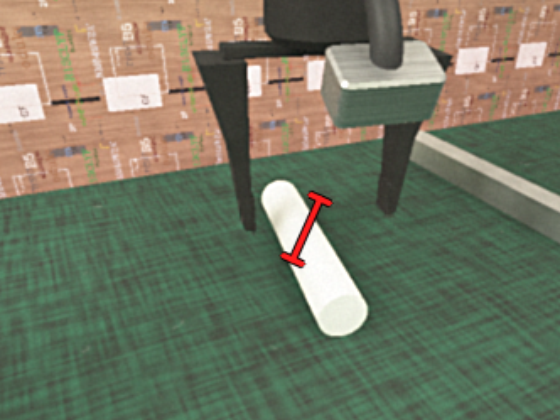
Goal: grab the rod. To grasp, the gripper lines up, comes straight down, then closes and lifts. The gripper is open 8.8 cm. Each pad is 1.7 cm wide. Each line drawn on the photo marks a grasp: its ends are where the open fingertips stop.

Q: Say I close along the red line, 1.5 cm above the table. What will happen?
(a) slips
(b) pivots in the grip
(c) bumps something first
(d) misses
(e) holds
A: c
